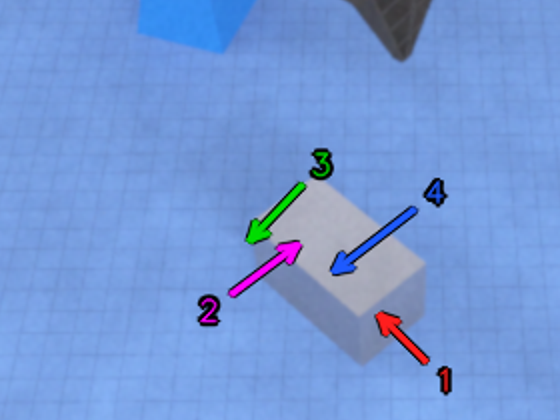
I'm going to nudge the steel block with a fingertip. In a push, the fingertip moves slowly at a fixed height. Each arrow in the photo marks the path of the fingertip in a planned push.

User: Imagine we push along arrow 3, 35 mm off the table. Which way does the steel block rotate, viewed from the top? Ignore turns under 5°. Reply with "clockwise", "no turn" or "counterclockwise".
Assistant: counterclockwise
